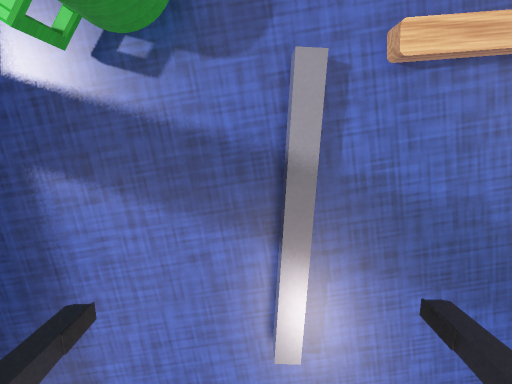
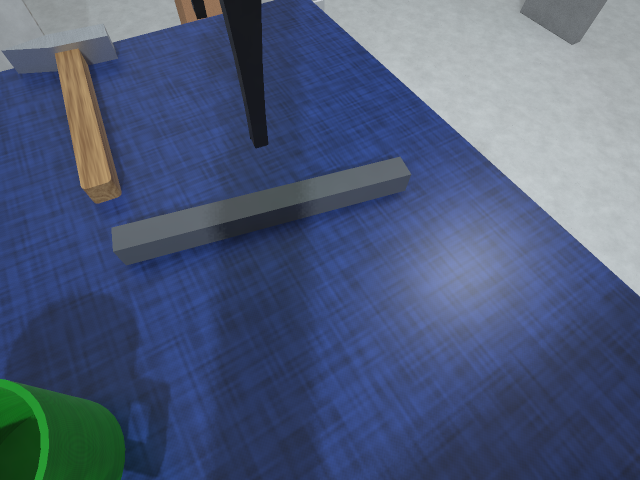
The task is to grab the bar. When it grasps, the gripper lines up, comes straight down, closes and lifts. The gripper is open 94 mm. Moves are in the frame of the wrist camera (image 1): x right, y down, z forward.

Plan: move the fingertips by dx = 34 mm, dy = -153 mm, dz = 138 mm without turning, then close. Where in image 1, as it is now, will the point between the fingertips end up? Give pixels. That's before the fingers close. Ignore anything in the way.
[301, 36]

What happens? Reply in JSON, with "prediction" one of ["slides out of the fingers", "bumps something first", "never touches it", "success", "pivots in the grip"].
{"prediction": "never touches it"}
